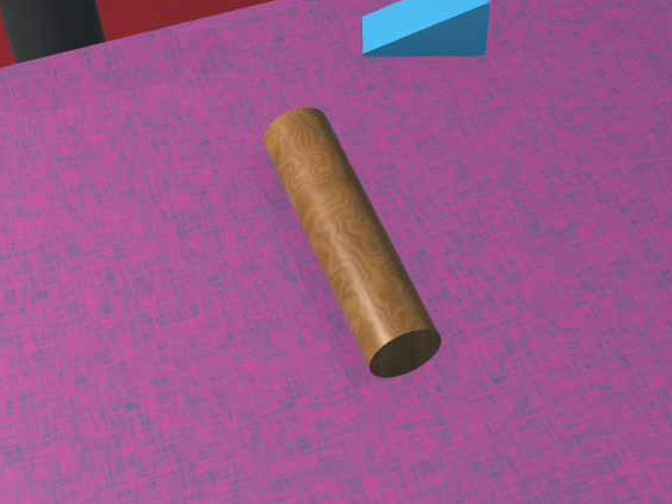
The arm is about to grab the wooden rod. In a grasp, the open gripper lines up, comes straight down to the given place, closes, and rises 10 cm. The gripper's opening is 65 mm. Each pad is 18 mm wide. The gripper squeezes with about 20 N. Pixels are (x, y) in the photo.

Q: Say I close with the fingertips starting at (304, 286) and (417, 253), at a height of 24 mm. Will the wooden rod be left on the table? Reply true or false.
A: false
